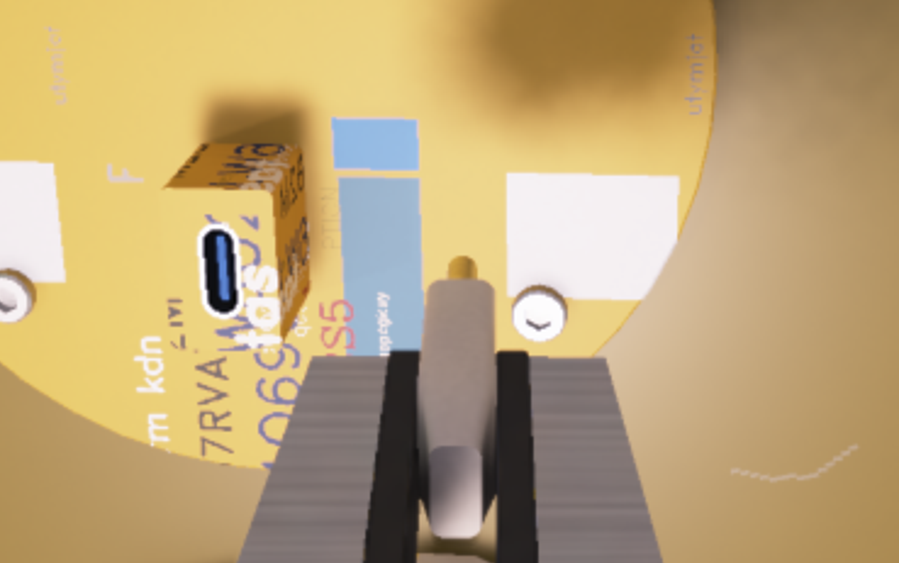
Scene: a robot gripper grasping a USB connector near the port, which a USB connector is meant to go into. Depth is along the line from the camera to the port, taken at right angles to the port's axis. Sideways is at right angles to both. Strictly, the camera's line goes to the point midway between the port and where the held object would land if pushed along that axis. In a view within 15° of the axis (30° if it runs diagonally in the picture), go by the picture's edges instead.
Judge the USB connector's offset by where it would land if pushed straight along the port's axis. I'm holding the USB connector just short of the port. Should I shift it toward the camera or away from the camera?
I should shift it away from the camera.
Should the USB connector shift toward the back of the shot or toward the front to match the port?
Toward the back
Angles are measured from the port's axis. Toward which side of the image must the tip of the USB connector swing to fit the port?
Right
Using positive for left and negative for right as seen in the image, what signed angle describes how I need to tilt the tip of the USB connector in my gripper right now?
-7°
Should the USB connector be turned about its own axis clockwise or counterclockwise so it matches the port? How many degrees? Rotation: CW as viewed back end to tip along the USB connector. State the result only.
Counterclockwise, 1°
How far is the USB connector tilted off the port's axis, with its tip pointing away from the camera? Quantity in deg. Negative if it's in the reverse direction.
-1
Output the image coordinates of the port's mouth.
x=220, y=271
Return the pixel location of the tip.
x=462, y=297
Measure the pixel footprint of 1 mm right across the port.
10.4
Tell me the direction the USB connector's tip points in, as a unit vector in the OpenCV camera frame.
[0.00, -0.34, 0.94]
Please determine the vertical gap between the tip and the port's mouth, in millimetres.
12 mm
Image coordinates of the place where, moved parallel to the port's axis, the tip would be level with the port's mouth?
x=478, y=241
